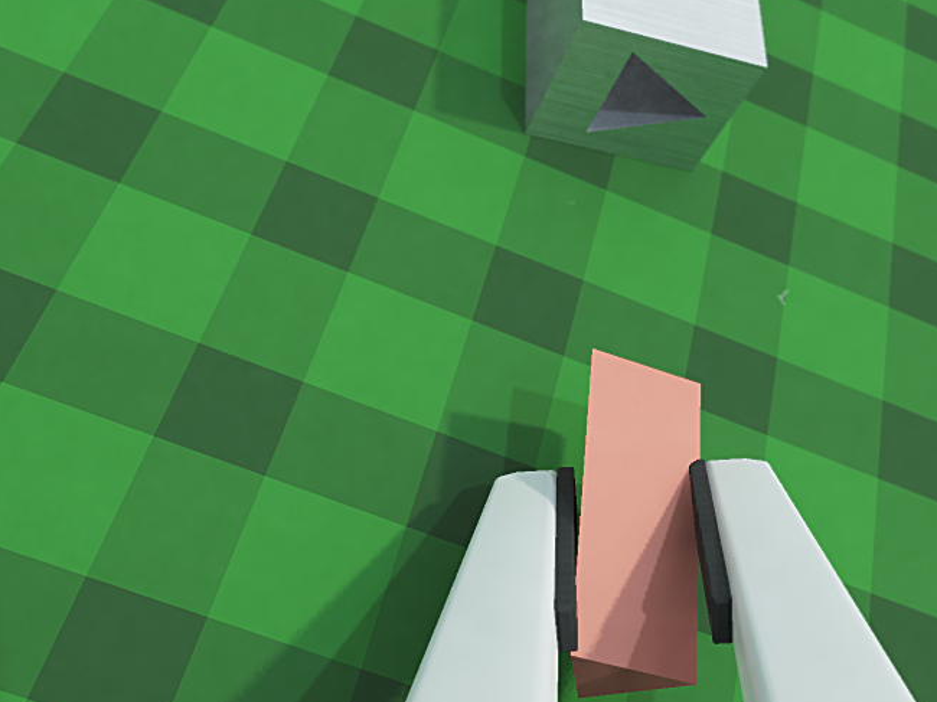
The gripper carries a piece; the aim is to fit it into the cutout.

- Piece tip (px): [630, 381]
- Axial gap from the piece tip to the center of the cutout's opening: 3.8 cm
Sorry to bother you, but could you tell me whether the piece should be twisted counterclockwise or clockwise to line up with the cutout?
Clockwise
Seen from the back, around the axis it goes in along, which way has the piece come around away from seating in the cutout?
Counterclockwise
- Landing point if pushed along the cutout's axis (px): [617, 81]
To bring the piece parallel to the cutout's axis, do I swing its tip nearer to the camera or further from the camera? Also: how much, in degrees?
Nearer, 2°
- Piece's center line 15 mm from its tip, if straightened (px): [636, 533]
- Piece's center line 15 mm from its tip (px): [622, 531]
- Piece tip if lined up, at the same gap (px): [658, 398]
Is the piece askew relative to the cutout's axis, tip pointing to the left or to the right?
Right
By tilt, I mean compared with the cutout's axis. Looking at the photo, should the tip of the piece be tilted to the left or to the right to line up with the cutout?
To the left.
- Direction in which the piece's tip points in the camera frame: [0.08, -0.82, 0.56]
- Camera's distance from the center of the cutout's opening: 13.9 cm
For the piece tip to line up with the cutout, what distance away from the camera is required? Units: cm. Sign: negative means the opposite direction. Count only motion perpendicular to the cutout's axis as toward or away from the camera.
0.4
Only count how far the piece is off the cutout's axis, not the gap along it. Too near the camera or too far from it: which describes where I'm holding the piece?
Too near the camera.
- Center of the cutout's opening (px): [641, 101]
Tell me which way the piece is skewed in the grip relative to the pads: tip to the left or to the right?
Right
